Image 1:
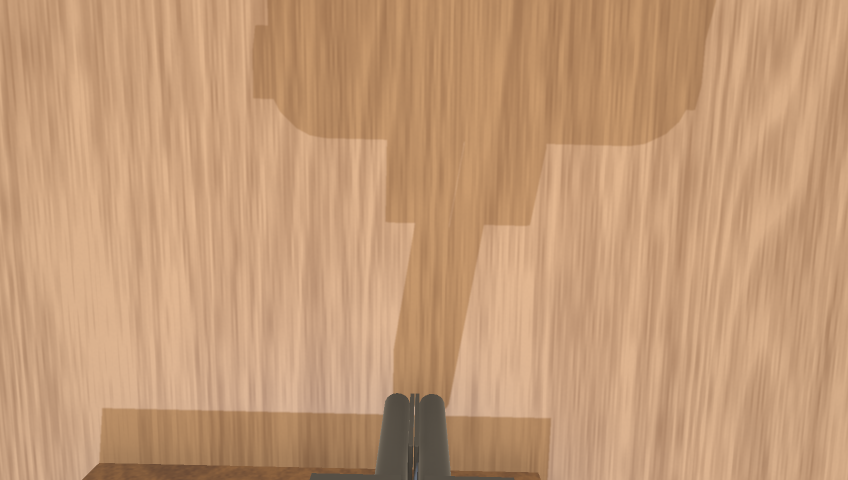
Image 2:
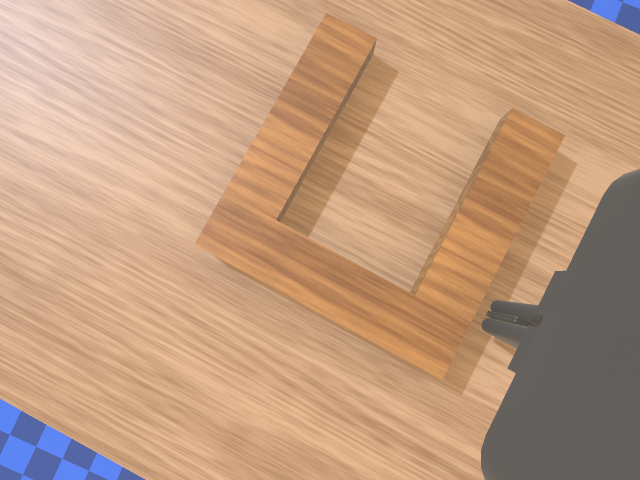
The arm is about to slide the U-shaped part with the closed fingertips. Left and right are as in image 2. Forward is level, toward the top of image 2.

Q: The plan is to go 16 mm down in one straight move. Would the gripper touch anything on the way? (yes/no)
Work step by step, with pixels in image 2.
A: Path of the gripper's tip: [507, 324] to [493, 320]
Height above the table: 10 mm to -6 mm
After 10 mm, a finger hits the table at [517, 334].
Answer: yes
